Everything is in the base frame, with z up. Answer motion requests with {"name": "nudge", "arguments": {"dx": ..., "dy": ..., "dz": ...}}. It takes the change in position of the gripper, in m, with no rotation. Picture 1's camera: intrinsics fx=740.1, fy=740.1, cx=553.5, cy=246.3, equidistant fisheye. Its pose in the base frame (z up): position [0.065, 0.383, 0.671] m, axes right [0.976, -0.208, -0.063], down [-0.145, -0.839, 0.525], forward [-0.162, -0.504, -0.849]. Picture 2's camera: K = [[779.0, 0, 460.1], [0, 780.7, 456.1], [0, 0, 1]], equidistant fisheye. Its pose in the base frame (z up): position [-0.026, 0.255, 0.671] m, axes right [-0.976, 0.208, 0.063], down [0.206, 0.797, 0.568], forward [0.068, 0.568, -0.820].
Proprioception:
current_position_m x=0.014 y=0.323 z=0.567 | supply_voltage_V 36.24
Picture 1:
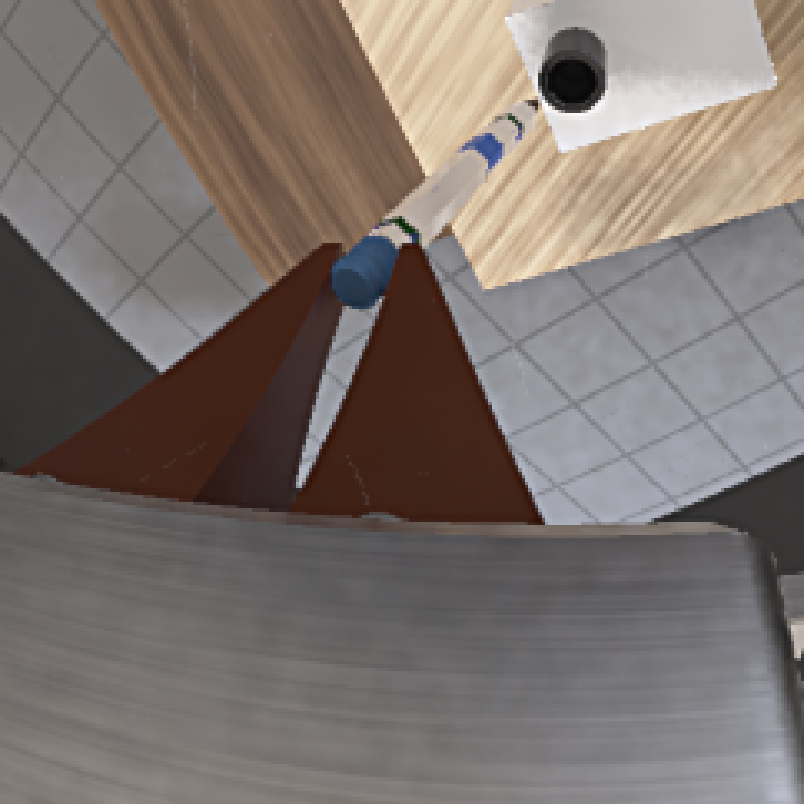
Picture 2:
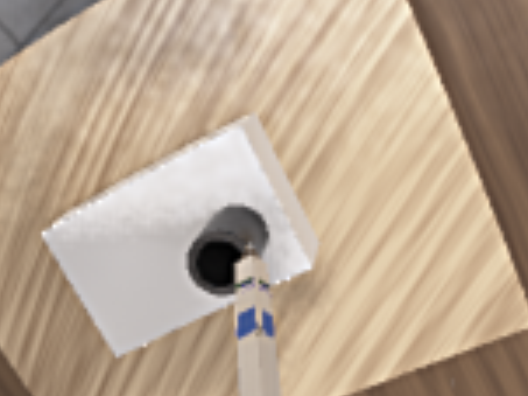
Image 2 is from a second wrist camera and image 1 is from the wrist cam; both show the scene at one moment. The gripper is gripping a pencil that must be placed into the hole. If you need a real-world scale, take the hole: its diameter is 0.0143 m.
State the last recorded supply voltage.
36.24 V

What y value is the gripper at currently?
0.323 m

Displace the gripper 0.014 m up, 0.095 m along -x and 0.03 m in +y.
{"name": "nudge", "arguments": {"dx": -0.095, "dy": 0.030, "dz": 0.014}}
